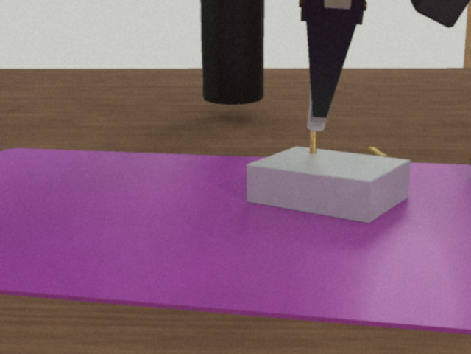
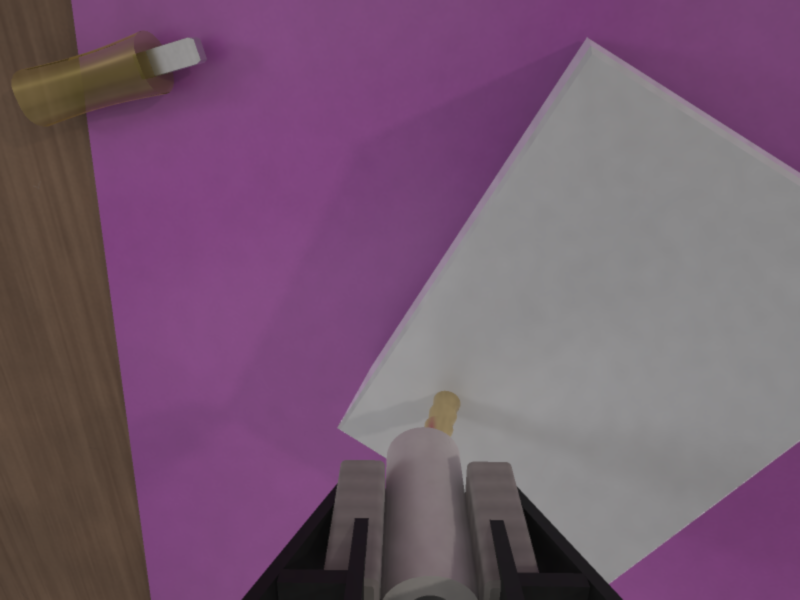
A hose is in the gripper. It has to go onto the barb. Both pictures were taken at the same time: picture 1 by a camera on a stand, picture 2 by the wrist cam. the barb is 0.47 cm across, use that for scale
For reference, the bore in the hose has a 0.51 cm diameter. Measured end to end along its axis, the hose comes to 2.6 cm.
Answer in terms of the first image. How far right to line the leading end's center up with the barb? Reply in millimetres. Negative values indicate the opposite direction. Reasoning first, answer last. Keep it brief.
Leading end at (315, 127), barb at (313, 130)
Gap along the axis ≈ 1.8 mm
Pushed straight on, it lands at (315, 130)
Its miss has a component of 2.2 px right
Scale that way ≈ 1.69 px/mm
Offset = 2.2 / 1.69 = 1.3 mm
Answer: -1.3

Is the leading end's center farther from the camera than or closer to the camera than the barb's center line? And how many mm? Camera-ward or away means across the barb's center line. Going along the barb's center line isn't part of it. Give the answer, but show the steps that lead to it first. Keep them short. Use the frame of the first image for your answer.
The first image: leading end at (315, 127), barb at (313, 130)
The second image: leading end at (423, 456), barb at (429, 455)
Let g be the gap along the axis, d the offset away from the first image's camera, and s the offset to the right in the first image
s ≈ 1.3 mm
In the first image it looks 1.9 mm out along the axis: 0.98 g + 0.18 d = 1.9
In the second image it looks -0.9 mm across the axis (right is positive): -0.98 d - 0.19 s = -0.9
Solving: g = 1.8 mm, d = 0.7 mm
Answer: farther, 0.7 mm

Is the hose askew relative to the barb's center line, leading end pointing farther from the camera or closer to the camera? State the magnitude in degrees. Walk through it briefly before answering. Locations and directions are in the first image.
If it were straight, the hose would be seen about 80° from end-on
It's seen about 66° from end-on
Its rear end leans 80 - 66 = 14° closer to the camera, so its leading end points farther from the camera
Answer: farther, 14 degrees

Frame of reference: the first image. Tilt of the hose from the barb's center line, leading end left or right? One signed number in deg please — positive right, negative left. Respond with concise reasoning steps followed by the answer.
Leading end at (315, 127)
10 mm back along its center line: (317, 112)
If it were straight, that would be at (316, 111)
The difference has a component of 1.2 px right
At about 1.7 px/mm, that's 1.2 / 1.7 = 0.7 mm
Its rear end leans asin(0.7 / 10) = 4° that way, so its leading end points left
Answer: -4
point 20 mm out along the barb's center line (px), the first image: (314, 97)
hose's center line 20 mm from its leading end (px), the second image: (428, 568)
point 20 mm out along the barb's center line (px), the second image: (394, 568)
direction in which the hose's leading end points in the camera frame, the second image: [0.01, -0.39, 0.92]
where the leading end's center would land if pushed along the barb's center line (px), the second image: (425, 448)

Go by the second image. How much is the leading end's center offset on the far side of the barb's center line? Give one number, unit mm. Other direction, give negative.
-1.2

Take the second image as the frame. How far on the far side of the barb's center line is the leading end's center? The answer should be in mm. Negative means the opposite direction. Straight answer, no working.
-1.2
